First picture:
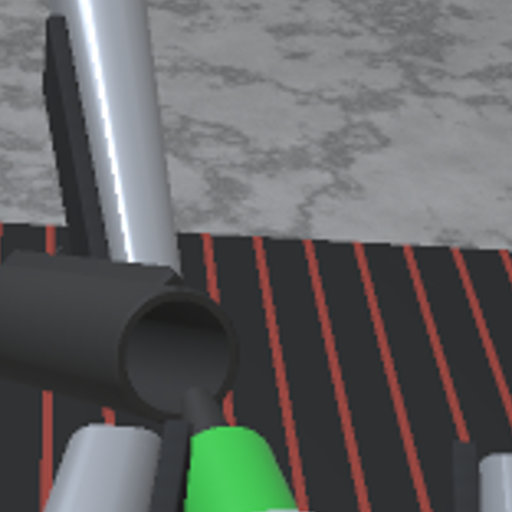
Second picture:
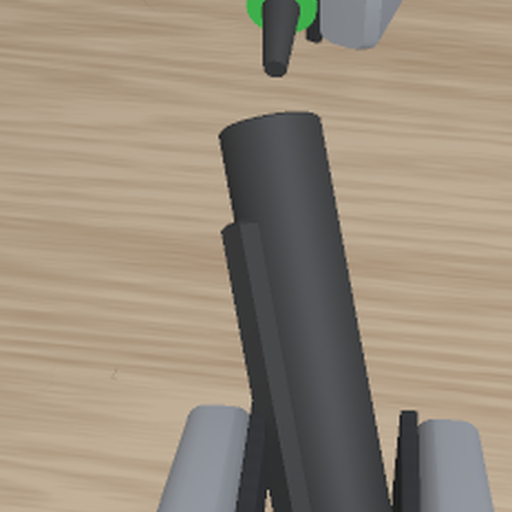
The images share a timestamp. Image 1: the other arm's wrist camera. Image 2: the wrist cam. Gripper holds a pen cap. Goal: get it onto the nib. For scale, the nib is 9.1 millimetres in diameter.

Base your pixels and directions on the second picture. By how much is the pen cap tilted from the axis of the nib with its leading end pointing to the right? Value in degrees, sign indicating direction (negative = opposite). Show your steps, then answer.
Leading end at [269, 125]
30 mm back along its center line: [317, 389]
If it were straight, that would be at [245, 359]
The difference has a component of 78.0 px to the right
At about 9.37 px/mm, that's 78.0 / 9.37 = 8.3 mm
Its rear end leans asin(8.3 / 30) = 16° that way, so its leading end points to the left
=> -16
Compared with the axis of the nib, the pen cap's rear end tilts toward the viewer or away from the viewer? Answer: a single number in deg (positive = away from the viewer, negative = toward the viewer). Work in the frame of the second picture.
26
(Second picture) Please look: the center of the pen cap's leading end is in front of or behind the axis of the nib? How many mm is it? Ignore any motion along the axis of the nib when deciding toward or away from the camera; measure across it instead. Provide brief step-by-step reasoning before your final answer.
The second picture: leading end at [269, 125], nib at [275, 69]
The first picture: leading end at [178, 356], nib at [196, 401]
Let g be the gap along the axis, d the offset away from the second picture's camera, and s the offset to the right in the second picture
s ≈ 0.0 mm
In the second picture it looks 6.0 mm out along the axis: 0.75 g + 0.66 d = 6.0
In the first picture it looks 4.0 mm out along the axis: 0.61 g - 0.77 d + 0.17 s = 4.0
Solving: g = 7.4 mm, d = 0.7 mm
=> behind, 0.7 mm
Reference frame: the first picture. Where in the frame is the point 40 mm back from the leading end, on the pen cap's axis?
[14, 323]
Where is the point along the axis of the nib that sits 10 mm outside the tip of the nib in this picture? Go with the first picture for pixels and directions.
[171, 333]
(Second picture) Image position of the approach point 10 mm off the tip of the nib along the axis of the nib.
[268, 139]
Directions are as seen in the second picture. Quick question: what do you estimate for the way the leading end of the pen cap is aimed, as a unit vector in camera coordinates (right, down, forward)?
[-0.18, -0.98, -0.03]
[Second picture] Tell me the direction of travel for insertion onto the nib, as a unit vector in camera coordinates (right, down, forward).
[0.05, -0.90, 0.44]
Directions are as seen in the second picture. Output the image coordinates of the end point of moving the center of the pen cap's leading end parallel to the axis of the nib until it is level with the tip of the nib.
[274, 73]
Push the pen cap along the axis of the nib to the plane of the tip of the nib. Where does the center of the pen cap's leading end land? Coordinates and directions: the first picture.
[197, 407]
